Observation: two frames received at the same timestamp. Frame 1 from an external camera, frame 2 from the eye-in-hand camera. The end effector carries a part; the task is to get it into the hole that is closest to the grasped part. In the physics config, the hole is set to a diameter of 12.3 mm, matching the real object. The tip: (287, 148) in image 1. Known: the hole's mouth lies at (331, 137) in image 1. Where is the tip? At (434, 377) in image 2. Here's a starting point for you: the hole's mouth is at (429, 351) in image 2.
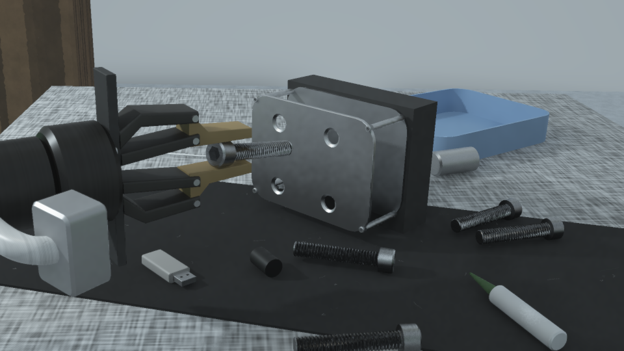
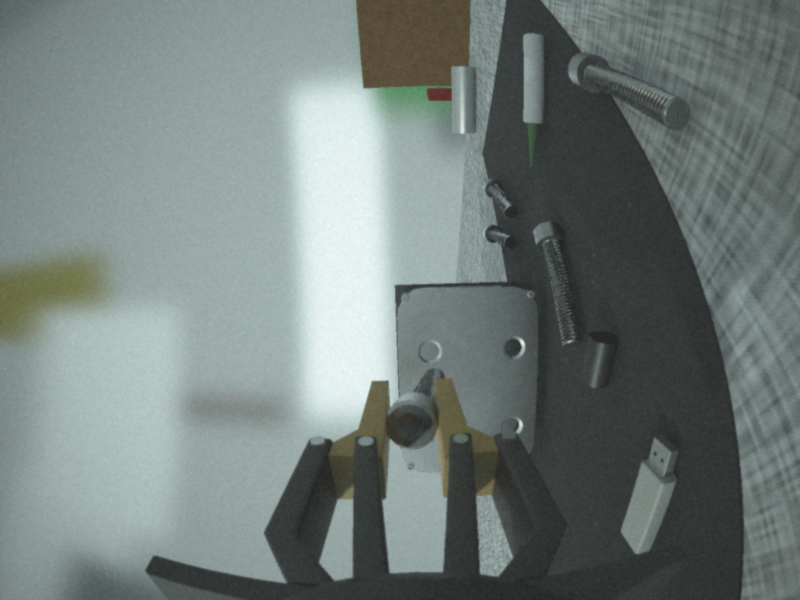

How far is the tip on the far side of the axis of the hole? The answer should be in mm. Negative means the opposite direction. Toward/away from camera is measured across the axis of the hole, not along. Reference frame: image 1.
5

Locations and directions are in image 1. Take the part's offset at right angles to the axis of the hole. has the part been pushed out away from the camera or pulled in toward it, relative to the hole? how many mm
pushed out away from the camera, 5 mm

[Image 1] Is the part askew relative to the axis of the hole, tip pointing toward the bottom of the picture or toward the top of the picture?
Down

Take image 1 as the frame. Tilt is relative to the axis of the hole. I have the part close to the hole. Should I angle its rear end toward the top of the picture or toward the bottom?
Bottom

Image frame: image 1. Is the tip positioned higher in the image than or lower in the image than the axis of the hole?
Higher

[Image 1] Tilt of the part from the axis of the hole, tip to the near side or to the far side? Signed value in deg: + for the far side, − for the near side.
6.1

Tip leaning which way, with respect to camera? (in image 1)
Away from the camera.

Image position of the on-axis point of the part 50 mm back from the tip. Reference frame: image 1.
(241, 151)

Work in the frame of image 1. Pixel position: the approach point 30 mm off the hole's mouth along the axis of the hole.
(306, 145)

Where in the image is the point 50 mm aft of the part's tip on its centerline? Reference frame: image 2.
(421, 404)

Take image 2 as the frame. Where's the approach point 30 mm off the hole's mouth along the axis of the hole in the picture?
(432, 361)

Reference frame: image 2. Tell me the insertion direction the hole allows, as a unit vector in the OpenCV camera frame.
[0.02, -0.05, 1.00]

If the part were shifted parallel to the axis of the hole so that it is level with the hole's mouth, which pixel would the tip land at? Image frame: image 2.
(430, 360)

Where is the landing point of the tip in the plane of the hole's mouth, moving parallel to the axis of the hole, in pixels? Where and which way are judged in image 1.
(325, 135)
